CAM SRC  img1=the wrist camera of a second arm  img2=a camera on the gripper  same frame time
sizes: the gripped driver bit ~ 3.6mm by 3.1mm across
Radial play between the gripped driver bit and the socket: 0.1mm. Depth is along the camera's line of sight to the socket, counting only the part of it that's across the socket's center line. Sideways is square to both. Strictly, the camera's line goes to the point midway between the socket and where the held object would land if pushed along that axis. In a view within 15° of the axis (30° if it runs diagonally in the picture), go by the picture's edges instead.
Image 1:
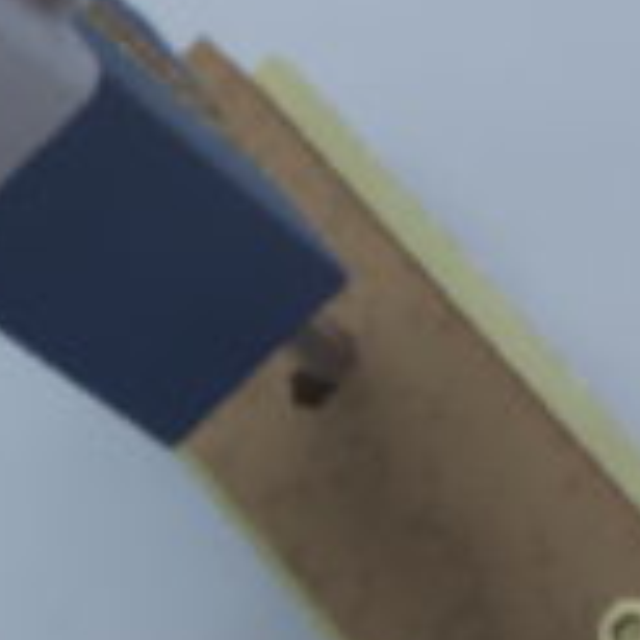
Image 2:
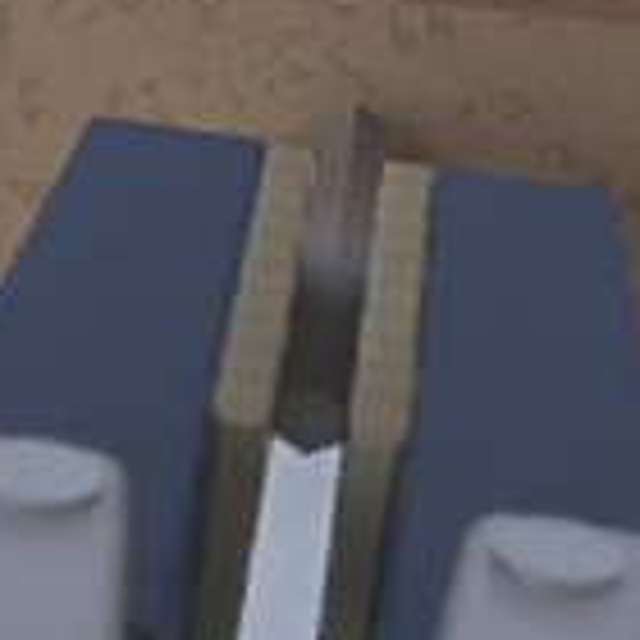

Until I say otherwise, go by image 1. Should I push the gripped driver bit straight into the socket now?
No. Twist the gripped driver bit 2 deg counterclockwise, as seen from its back end. Shift the gripped driver bit 1.9 mm down in the image. Then push it straight in.

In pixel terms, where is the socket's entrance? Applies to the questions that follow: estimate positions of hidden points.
[314, 382]

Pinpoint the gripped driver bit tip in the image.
[337, 359]

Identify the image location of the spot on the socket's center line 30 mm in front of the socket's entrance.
[43, 163]

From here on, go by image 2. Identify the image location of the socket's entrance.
[348, 167]

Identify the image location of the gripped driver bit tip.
[353, 133]

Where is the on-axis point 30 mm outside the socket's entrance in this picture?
[311, 409]

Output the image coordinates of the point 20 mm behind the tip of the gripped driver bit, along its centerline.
[331, 282]

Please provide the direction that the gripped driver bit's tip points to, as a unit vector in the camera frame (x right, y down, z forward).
[0.09, -0.36, 0.93]

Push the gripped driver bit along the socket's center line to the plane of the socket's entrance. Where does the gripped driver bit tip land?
[353, 132]

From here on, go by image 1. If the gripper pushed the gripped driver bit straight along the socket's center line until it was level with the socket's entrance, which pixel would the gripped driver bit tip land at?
[338, 360]

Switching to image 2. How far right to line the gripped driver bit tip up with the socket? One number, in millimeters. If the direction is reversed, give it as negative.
0.0

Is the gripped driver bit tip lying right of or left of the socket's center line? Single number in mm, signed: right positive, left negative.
0.0

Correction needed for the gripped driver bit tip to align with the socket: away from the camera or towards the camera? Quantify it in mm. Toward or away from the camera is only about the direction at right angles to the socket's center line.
2.0 mm away
